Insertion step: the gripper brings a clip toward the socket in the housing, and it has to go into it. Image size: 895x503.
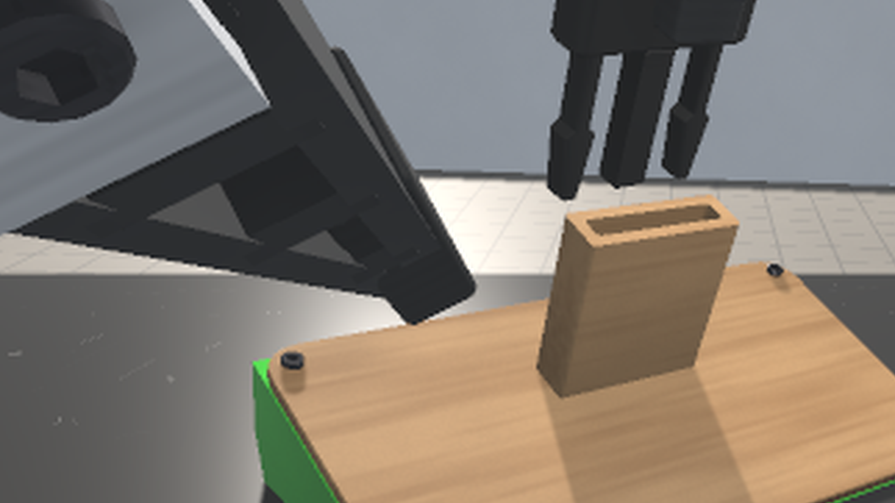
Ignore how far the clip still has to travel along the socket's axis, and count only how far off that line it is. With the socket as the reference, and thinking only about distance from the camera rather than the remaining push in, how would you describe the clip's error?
Closer to the camera than the target

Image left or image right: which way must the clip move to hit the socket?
Image right

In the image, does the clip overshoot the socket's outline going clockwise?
No.
